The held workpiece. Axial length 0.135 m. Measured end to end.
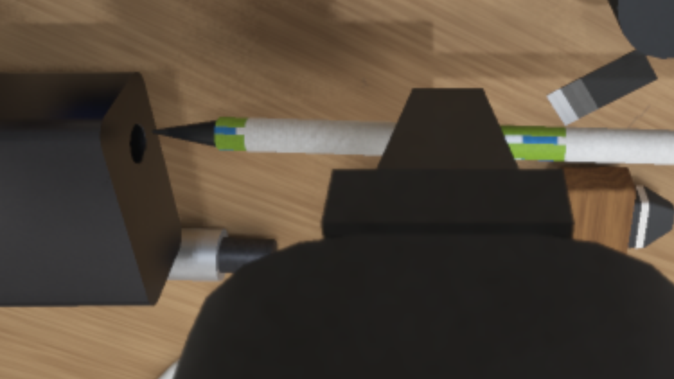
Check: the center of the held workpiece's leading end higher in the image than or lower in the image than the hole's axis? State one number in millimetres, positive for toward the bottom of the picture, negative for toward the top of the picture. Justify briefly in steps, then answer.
Leading end at (152, 131), hole at (138, 143)
Gap along the axis ≈ 3.5 mm
Pushed straight in, it lands at (136, 131)
Its miss has a component of 12.2 px toward the top of the picture
Scale that way ≈ 4.69 px/mm
Offset = 12.2 / 4.69 = 2.6 mm
Final answer: -2.6
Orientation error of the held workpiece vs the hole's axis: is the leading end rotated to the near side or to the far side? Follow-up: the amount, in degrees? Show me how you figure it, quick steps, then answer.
If it were straight, the held workpiece would be seen about 69° from end-on
It's seen about 66° from end-on
Its rear end leans 69 - 66 = 3° to the near side, so its leading end points to the far side
Final answer: 3 degrees to the far side
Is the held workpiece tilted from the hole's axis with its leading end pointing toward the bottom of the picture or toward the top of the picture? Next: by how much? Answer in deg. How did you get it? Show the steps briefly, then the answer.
Leading end at (152, 131)
50 mm back along its center line: (386, 138)
If it were straight, that would be at (388, 130)
The difference has a component of 8.6 px toward the bottom of the picture
At about 4.72 px/mm, that's 8.6 / 4.72 = 1.8 mm
Its rear end leans asin(1.8 / 50) = 2° that way, so its leading end points toward the top of the picture
Final answer: 2 degrees up
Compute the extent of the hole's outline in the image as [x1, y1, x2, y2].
[130, 124, 145, 163]
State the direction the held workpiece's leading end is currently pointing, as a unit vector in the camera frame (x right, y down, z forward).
[-1.00, -0.03, 0.04]
